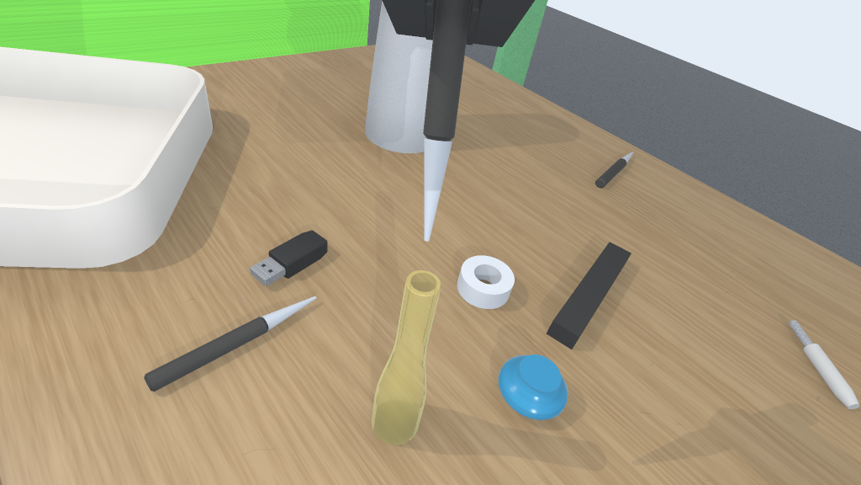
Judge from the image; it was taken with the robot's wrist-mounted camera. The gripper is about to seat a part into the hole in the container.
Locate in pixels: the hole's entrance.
[423, 282]

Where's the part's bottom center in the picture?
[426, 240]

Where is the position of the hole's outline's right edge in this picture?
[436, 284]

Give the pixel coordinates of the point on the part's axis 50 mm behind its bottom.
[450, 34]

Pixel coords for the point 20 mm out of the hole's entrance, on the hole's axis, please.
[434, 228]

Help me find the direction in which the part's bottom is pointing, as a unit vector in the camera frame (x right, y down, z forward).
[-0.11, 0.94, 0.31]

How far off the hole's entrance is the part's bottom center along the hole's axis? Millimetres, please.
15.6 mm

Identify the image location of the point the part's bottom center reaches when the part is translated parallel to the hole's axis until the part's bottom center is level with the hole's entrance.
[418, 281]

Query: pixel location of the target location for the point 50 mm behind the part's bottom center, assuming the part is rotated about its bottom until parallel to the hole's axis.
[464, 45]

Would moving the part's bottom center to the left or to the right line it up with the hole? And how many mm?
Right, 1.5 mm

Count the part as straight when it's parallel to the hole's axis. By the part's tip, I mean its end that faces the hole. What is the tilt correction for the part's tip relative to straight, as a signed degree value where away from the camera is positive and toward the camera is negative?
+22°

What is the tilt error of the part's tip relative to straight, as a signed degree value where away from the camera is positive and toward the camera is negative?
-22°

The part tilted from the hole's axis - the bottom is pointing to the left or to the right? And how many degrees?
Right, 4°

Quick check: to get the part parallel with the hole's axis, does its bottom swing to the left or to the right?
Left
